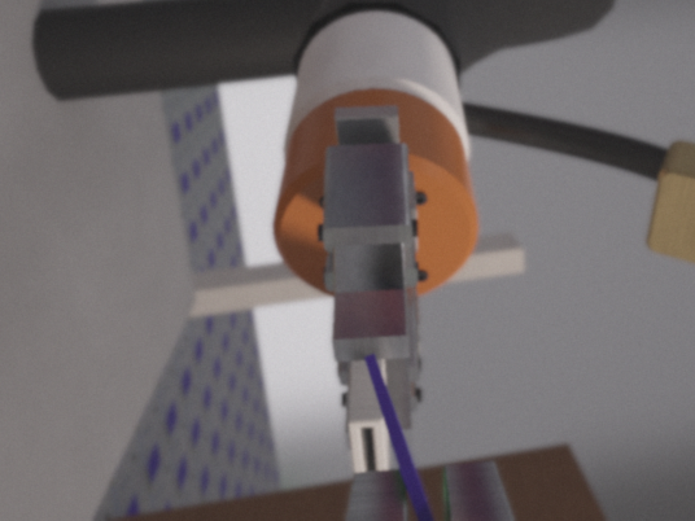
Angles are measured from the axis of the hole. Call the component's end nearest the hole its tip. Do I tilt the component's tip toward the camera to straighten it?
Yes.
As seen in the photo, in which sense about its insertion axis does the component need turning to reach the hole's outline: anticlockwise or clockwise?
clockwise
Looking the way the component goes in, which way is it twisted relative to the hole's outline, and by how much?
Counterclockwise, 13°
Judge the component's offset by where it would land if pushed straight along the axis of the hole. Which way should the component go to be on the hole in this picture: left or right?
left
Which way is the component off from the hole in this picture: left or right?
right
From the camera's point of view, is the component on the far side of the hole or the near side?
The near side
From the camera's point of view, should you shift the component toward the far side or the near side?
The far side
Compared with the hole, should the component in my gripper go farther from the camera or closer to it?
It should go farther from the camera.
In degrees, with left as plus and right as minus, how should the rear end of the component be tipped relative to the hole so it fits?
+11°
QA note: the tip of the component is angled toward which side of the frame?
Left
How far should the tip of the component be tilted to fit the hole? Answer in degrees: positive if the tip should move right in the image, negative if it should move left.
+11°
